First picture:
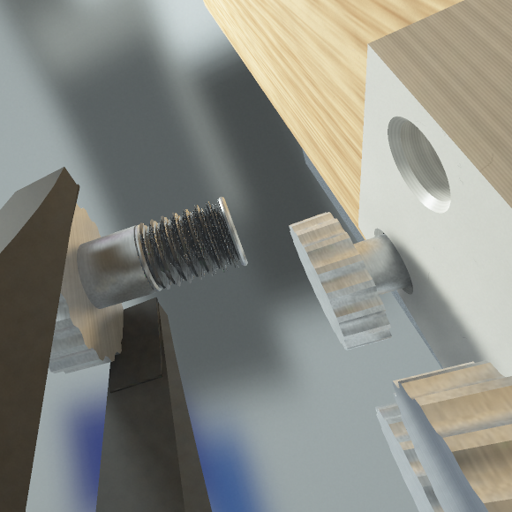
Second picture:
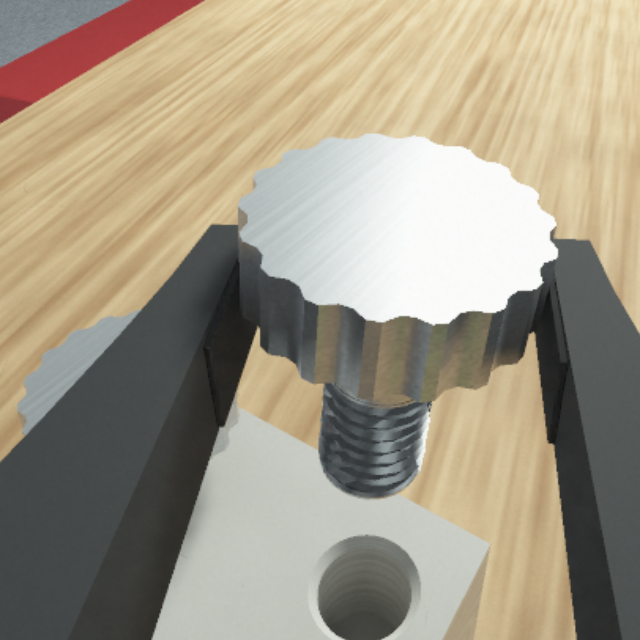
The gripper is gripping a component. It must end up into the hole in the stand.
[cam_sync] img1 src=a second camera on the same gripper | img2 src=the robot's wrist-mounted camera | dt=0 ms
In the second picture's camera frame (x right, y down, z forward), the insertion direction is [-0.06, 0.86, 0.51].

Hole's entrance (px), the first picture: (416, 164)
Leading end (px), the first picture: (235, 229)
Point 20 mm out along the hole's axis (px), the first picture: (329, 196)
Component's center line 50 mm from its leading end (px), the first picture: (69, 282)
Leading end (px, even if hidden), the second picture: (370, 455)
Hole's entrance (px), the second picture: (364, 588)
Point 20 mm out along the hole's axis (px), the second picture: (366, 533)
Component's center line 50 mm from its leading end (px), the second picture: (396, 247)
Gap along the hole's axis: 44 mm
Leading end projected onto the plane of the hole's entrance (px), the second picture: (365, 586)
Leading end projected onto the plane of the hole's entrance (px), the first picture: (415, 163)

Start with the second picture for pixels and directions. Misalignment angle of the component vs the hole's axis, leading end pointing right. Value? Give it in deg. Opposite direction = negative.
-3

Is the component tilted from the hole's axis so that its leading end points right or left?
Left

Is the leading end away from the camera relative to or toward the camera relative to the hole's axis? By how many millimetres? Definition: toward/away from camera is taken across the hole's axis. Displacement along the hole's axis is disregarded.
0 mm

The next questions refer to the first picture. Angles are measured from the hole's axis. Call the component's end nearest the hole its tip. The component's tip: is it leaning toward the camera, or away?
away

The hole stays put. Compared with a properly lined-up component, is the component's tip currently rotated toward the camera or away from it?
The tip is rotated 2° away from the camera.
